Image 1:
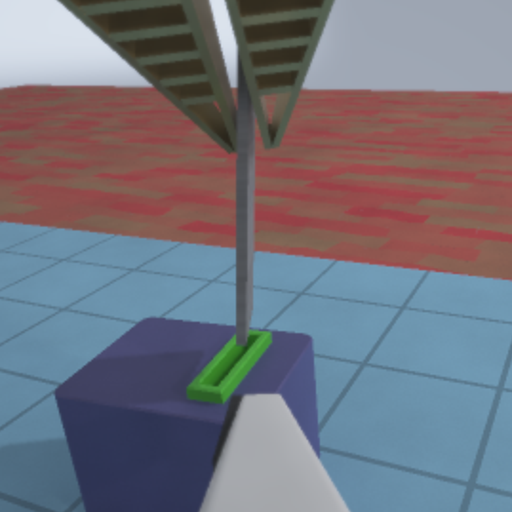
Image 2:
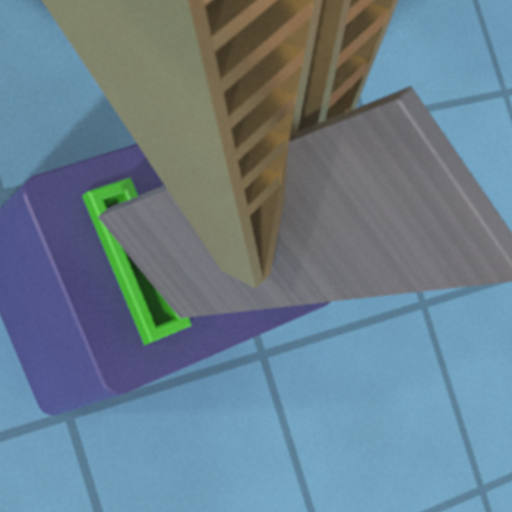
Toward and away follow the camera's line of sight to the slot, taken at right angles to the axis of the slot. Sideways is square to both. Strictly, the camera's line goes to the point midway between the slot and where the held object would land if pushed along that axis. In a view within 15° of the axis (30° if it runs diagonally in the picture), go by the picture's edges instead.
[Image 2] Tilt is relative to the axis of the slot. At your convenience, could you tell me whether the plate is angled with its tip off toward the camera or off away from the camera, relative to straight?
Away
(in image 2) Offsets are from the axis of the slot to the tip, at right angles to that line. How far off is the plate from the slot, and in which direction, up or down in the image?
1.0 mm down
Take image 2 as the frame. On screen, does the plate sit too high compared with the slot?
No
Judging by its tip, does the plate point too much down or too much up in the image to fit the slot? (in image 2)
up
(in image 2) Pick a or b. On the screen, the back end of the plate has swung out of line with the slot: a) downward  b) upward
a
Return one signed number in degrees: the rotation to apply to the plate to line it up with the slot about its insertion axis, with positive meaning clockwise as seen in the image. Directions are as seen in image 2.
20
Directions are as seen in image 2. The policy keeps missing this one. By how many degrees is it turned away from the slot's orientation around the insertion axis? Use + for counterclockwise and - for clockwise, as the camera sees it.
20°
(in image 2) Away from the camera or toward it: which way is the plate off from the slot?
toward
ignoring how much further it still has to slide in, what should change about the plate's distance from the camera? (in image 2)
make it farther
